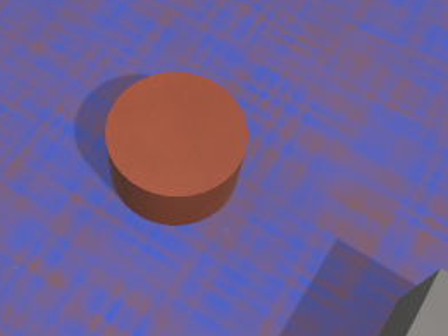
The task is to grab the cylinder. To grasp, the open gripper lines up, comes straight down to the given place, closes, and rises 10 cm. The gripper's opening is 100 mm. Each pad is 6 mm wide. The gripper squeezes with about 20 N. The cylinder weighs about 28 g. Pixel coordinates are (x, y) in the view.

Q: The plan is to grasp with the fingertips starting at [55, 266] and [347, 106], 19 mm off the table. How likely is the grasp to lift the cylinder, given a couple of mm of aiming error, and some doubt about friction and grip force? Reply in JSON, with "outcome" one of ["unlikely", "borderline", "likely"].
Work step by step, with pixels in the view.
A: Way in: clear.
The fingers overlap it by 4 mm from their tips.
They only catch its edge, so the first finger pushes it aside.
Answer: {"outcome": "unlikely"}
